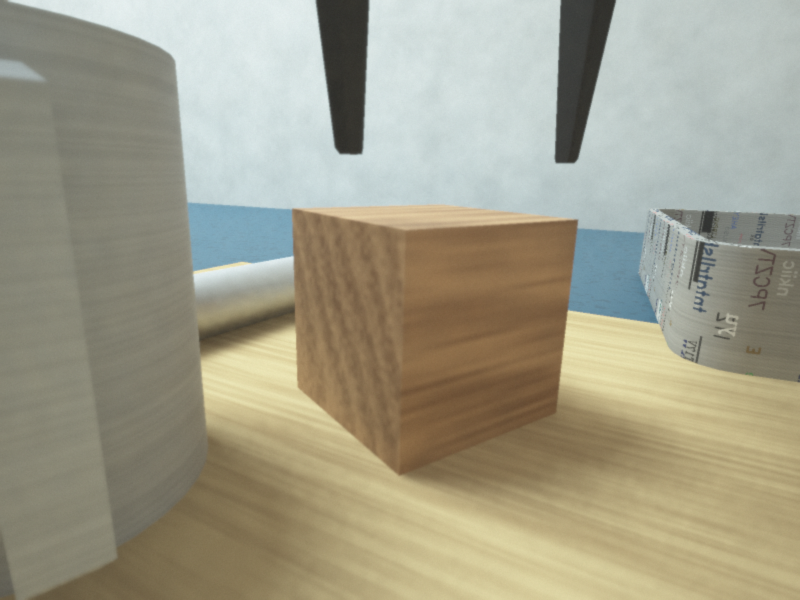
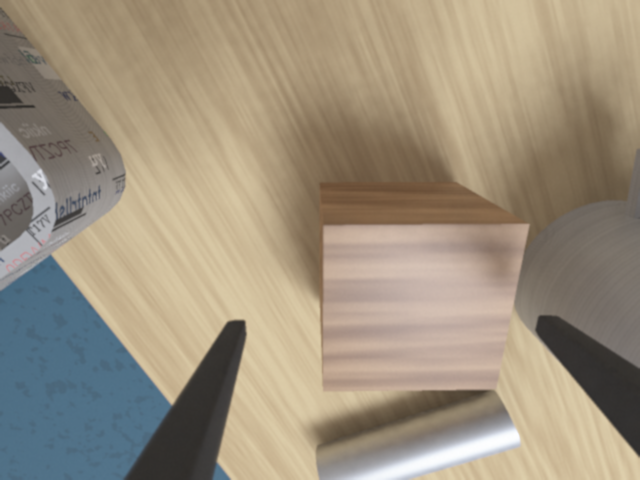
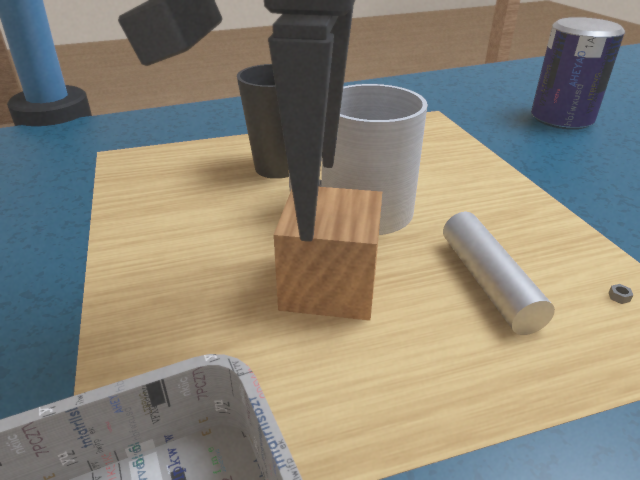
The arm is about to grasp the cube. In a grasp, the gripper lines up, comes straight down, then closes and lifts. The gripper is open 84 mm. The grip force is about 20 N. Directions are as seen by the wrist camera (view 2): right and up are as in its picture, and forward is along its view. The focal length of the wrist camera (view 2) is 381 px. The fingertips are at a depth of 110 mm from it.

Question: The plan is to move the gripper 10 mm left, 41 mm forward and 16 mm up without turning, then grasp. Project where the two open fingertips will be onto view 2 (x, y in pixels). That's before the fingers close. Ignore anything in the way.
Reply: (241, 264) and (453, 261)

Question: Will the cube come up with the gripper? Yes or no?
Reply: No

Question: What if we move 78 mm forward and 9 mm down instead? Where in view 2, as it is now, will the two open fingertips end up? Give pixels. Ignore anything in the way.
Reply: (277, 310) and (446, 308)

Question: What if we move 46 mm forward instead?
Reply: (268, 302) and (472, 299)

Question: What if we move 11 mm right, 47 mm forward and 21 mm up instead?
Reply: (294, 250) and (498, 247)

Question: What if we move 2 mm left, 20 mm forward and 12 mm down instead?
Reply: (253, 349) and (498, 345)

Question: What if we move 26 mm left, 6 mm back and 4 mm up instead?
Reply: (147, 318) and (454, 314)

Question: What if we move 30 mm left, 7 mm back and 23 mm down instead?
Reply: (128, 419) and (440, 413)
